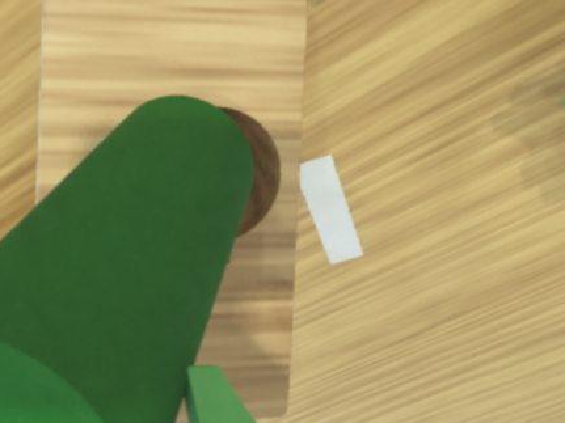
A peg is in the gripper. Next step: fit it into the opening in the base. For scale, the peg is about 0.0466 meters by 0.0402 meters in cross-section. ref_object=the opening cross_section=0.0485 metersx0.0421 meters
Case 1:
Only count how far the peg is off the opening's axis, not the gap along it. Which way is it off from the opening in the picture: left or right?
Left
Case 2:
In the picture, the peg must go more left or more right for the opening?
More right
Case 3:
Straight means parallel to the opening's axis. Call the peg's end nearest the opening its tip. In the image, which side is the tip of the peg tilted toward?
Right
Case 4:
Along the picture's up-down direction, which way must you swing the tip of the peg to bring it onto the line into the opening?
Downward
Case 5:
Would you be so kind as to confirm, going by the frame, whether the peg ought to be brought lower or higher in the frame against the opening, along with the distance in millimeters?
Lower, 8 mm
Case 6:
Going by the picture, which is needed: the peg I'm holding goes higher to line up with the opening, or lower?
lower
